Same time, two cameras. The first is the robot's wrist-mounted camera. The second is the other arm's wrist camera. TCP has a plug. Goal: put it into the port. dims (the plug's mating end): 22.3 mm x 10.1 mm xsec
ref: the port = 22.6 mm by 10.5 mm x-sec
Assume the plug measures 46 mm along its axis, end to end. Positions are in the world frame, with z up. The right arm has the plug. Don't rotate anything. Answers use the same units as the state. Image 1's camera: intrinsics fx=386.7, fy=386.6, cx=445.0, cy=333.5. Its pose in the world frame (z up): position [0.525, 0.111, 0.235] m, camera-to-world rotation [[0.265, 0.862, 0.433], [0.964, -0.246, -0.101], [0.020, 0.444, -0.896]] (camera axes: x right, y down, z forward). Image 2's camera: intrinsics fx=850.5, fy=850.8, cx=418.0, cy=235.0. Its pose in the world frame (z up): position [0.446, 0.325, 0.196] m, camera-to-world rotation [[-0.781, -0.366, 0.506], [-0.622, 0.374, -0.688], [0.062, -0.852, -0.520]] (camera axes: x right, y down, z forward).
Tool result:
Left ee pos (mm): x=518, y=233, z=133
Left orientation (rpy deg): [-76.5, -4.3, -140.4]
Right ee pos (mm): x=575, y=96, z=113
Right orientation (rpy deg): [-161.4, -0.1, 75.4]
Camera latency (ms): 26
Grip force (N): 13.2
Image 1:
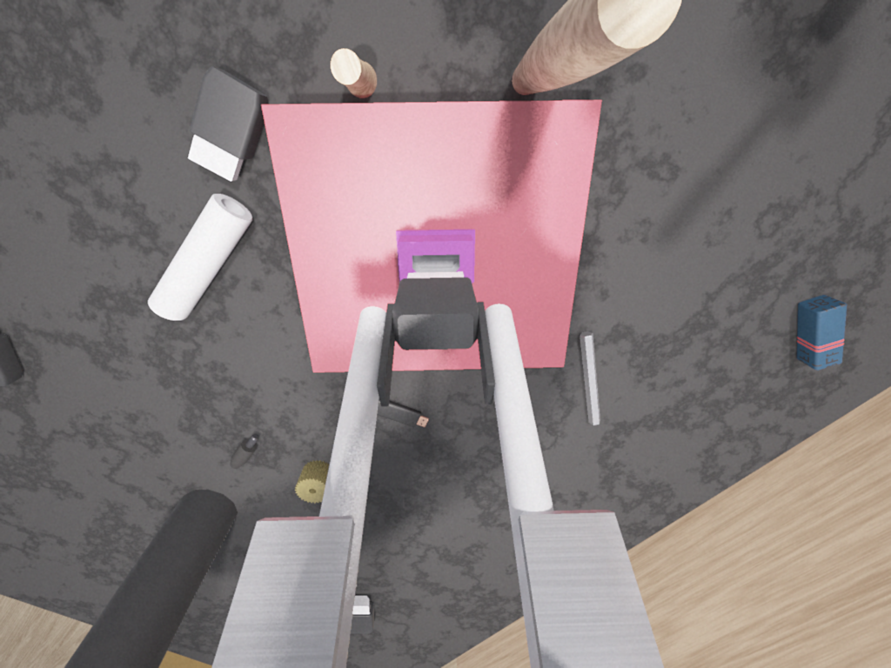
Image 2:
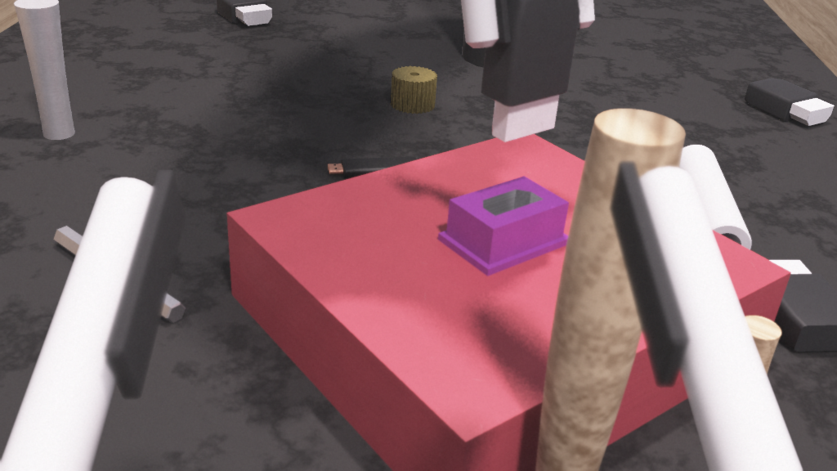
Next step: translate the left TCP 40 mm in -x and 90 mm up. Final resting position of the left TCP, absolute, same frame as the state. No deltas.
x=478, y=233, z=223
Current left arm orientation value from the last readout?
[-76.5, -4.3, -140.4]
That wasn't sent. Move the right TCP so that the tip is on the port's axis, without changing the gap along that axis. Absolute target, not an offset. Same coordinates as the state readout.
x=575, y=96, z=113
